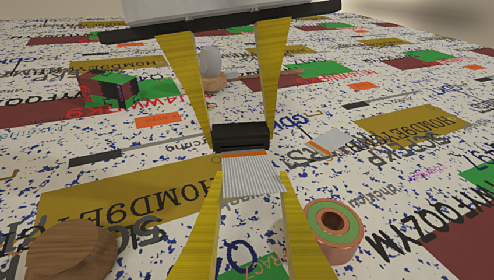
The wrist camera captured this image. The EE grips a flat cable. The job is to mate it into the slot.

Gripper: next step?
Tilt the flat cable's back end 2.1° left and 10.2° away from the camera, pivoting on its leading end. Then guide it straight in.
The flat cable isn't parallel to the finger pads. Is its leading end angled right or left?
Left
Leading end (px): (242, 150)
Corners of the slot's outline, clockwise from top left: (220, 146), (263, 144), (263, 146), (220, 148)
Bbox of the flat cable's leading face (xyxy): [222, 148, 263, 152]
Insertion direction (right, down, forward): [-0.10, -0.45, 0.89]
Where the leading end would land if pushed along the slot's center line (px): (242, 146)
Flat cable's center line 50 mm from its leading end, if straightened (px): (253, 212)
